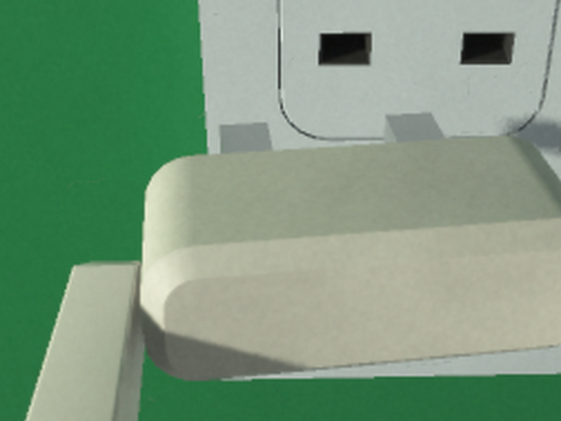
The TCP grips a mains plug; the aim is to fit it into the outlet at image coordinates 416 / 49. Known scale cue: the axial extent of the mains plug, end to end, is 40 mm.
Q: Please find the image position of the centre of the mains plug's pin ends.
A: [326, 130]

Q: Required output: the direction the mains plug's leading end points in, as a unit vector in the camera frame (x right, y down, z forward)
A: [-0.14, -0.40, 0.90]

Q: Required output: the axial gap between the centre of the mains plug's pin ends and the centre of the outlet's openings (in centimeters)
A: 2.25 cm

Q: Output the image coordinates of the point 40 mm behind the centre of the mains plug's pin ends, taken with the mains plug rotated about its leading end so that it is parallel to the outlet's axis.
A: [339, 357]

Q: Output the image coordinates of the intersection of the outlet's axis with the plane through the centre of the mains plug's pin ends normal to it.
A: [435, 131]

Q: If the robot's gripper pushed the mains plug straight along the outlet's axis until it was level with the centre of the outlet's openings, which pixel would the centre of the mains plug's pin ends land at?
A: [321, 47]

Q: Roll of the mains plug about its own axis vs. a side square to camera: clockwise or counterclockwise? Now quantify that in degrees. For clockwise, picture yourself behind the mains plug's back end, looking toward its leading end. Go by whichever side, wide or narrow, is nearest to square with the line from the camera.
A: Clockwise, 16°

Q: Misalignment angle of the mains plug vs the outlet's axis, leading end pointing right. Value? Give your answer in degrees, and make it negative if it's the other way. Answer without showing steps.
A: -7

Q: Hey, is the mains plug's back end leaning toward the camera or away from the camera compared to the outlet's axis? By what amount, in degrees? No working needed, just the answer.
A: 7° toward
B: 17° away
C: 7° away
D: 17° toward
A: A

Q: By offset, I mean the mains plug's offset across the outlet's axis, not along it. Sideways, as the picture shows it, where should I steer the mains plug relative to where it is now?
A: Further right

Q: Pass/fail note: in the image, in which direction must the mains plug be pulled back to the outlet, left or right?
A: Right

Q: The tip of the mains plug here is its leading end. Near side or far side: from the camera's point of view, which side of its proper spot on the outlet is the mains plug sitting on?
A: Near side

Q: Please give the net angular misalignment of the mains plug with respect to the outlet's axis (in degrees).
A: 10°
